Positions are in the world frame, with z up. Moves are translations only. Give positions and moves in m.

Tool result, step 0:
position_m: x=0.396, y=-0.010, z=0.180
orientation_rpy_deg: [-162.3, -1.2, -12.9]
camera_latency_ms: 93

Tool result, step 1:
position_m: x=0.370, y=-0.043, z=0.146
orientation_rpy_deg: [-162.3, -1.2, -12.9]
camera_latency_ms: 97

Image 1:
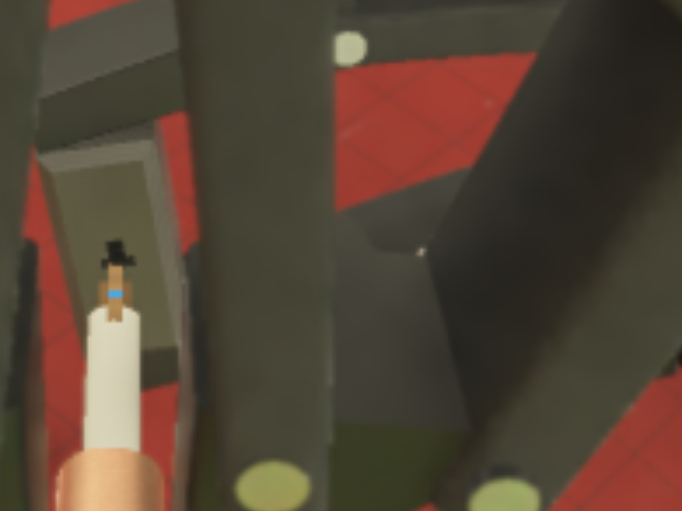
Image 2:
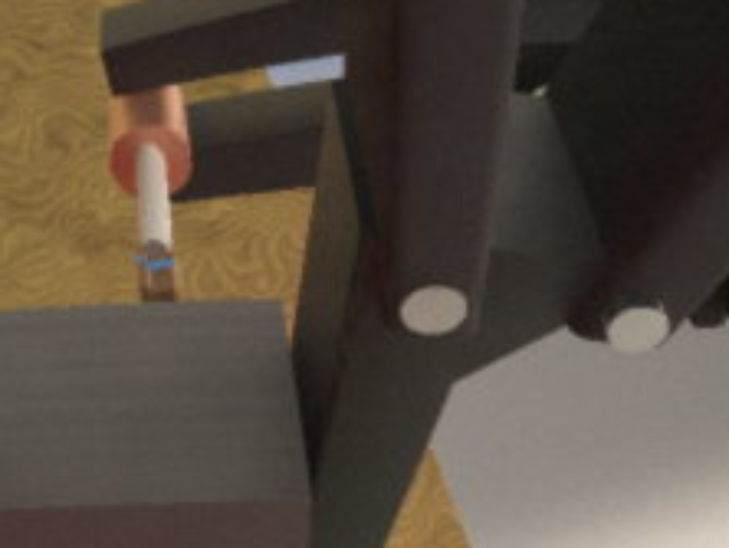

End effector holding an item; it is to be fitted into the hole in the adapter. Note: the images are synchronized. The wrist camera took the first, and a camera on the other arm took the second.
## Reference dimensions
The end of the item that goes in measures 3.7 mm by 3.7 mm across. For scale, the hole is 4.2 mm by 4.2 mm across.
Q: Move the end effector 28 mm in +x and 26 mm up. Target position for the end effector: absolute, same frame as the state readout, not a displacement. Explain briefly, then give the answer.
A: Now at x=0.370, y=-0.043, z=0.146
Move by x=0.028, y=0.000, z=0.026
x: 0.370 + 0.028 = 0.398
y: -0.043 + 0.000 = -0.043
z: 0.146 + 0.026 = 0.172
Final answer: x=0.398, y=-0.043, z=0.172
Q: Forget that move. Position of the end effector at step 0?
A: x=0.396, y=-0.010, z=0.180
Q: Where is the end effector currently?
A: x=0.370, y=-0.043, z=0.146
